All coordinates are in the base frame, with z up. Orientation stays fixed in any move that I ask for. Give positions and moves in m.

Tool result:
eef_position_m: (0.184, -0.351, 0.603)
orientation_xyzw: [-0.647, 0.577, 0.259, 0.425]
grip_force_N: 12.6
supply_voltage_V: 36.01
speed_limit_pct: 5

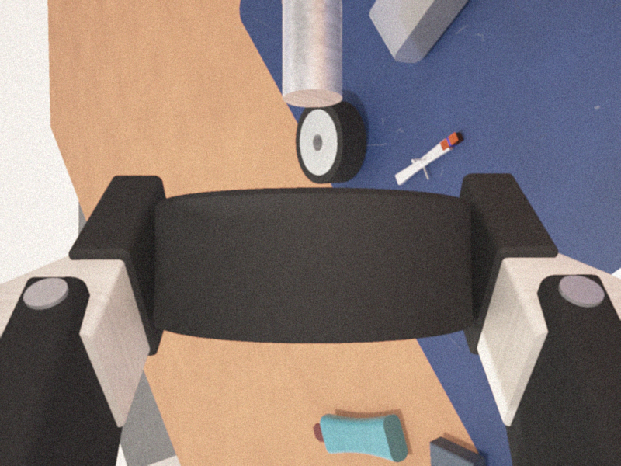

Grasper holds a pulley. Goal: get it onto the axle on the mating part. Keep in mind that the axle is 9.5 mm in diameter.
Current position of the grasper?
(0.184, -0.351, 0.603)
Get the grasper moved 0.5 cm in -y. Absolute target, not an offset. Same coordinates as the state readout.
(0.184, -0.356, 0.603)
